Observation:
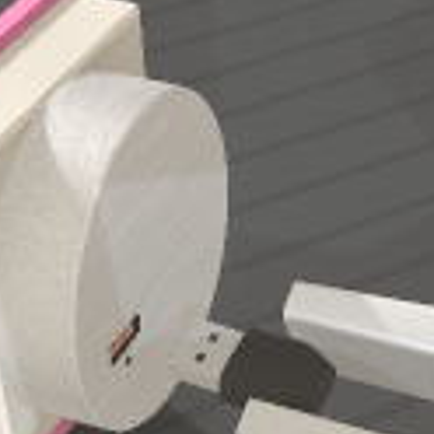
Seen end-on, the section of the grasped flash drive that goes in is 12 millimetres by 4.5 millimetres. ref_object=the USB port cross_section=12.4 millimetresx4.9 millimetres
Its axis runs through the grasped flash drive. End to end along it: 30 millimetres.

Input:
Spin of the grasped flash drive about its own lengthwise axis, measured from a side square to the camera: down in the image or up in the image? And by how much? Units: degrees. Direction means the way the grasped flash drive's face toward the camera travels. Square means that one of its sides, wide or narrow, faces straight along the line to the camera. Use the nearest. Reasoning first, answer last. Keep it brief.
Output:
Across its leading end, its midline runs from (167, 369) to (196, 324)
Square to the camera, that would run from (173, 376) to (191, 316)
So it's rolled about 34° up in the image
So: 34 deg up

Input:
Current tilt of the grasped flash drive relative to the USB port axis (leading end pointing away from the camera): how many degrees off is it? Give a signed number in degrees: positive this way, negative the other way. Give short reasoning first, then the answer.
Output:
Leading end at (182, 346)
20 mm back along its center line: (275, 377)
If it were straight, that would be at (278, 372)
The difference has a component of 1.4 px towards the camera
At about 1.65 px/mm, that's 1.4 / 1.65 = 0.8 mm
Its tail end leans asin(0.8 / 20) = 2° that way, so its leading end points away from the camera
So: 2

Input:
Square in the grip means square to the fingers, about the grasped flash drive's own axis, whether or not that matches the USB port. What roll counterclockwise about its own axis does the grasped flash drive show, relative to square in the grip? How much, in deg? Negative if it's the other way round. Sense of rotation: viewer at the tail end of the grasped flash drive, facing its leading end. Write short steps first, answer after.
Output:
Across its leading end, its midline runs from (167, 369) to (196, 324)
Square in the fingers, that would run from (169, 374) to (195, 319)
So it's rolled about 15° clockwise
So: -15
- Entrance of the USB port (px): (125, 339)
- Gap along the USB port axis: 10.1 mm
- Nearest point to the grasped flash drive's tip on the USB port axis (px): (172, 352)
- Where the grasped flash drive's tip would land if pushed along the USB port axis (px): (135, 334)
